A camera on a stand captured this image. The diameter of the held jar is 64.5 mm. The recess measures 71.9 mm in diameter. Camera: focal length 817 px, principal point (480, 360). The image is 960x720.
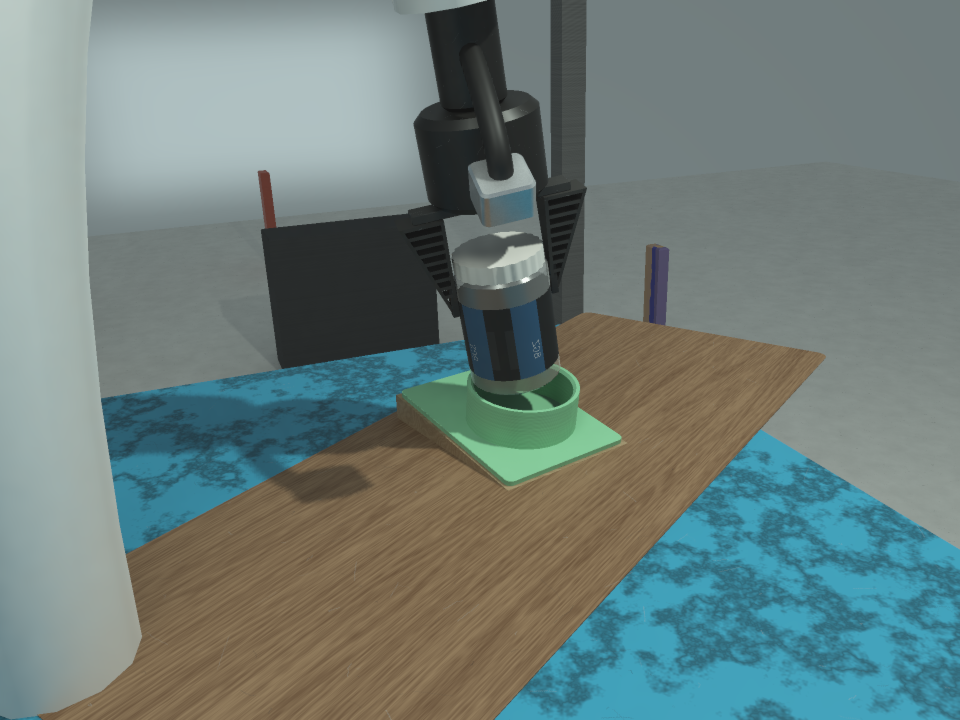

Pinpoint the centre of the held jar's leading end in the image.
(515, 372)
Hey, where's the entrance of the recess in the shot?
(523, 383)
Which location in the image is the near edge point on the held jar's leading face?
(514, 394)
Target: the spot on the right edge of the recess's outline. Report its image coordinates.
(573, 387)
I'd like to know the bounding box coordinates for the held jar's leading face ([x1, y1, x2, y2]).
[474, 351, 557, 395]
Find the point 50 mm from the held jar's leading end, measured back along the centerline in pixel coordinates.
(506, 310)
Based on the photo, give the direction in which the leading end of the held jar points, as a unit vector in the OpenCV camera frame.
[0.15, 0.86, 0.49]
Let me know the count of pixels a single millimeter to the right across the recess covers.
1.4
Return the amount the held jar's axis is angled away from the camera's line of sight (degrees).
60°
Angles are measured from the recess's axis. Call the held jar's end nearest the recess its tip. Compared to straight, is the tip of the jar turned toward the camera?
No
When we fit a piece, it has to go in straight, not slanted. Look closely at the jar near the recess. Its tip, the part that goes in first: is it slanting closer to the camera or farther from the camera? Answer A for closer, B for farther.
B
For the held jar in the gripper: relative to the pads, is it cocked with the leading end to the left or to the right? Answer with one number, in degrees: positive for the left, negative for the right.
0
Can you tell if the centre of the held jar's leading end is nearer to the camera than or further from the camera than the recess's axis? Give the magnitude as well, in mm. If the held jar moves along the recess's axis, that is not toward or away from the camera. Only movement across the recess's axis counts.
further, 4 mm
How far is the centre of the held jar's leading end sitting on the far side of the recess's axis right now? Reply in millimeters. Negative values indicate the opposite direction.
4
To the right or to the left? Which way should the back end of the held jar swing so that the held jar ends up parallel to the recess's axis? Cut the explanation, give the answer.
right
